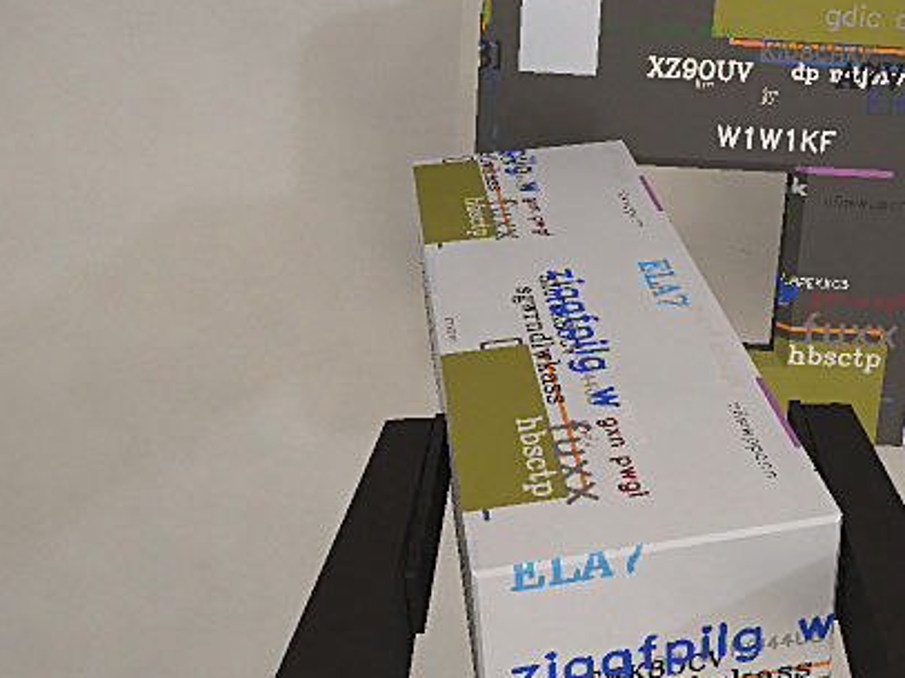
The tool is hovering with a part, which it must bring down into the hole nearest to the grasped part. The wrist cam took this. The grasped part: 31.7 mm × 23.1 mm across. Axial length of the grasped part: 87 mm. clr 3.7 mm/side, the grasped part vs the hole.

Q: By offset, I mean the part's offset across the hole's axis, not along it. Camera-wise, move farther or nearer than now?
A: Farther
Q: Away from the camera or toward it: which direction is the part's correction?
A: Away from the camera.
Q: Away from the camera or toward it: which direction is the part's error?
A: Toward the camera.
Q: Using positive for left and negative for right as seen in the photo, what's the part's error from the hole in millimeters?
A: +21 mm
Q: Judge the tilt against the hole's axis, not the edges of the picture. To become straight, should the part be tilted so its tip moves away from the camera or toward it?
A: It should be tilted so its tip moves away from the camera.
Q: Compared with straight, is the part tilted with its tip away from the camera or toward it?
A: It's tilted with its tip toward the camera.
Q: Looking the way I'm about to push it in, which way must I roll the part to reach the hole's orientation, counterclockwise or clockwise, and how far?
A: Clockwise, 6°.
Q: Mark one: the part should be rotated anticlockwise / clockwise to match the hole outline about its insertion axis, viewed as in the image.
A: clockwise
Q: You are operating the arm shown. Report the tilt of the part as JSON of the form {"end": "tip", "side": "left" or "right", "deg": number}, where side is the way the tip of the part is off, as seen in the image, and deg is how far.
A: {"end": "tip", "side": "left", "deg": 6}
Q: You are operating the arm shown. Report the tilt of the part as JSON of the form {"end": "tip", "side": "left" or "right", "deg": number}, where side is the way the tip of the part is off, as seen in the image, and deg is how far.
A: {"end": "tip", "side": "left", "deg": 6}
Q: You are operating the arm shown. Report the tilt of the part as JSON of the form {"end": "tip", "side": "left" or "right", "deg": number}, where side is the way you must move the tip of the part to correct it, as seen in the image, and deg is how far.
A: {"end": "tip", "side": "right", "deg": 6}
